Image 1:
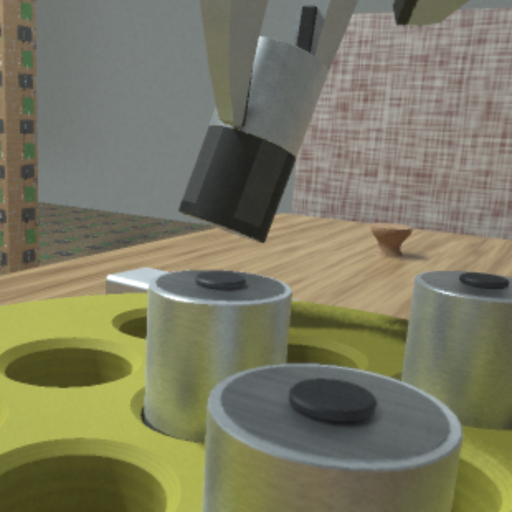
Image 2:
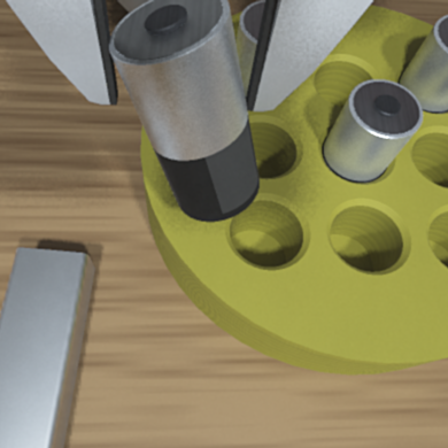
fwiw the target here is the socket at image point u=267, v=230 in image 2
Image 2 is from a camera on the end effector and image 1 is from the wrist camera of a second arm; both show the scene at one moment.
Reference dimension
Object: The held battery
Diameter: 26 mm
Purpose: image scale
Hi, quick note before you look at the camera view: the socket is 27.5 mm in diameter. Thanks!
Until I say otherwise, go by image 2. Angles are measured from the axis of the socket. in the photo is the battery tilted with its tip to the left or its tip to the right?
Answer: right
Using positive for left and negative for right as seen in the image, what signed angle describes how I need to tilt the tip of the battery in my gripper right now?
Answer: 20°
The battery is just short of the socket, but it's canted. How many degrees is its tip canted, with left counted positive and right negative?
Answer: -20°
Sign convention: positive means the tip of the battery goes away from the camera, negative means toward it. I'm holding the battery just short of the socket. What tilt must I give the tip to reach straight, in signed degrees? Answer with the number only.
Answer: 4
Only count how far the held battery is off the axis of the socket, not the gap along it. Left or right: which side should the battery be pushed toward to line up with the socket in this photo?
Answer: right
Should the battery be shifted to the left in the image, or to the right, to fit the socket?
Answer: It should be shifted to the right.
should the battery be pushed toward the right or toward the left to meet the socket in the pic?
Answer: toward the right
